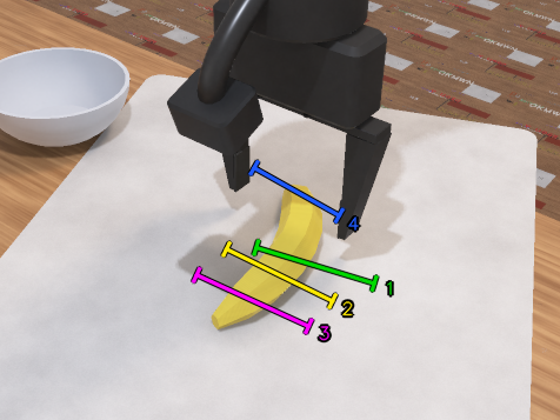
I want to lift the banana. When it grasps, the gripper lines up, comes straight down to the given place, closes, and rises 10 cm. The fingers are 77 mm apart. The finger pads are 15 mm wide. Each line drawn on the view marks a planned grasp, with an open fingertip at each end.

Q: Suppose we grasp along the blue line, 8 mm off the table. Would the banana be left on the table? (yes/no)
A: yes
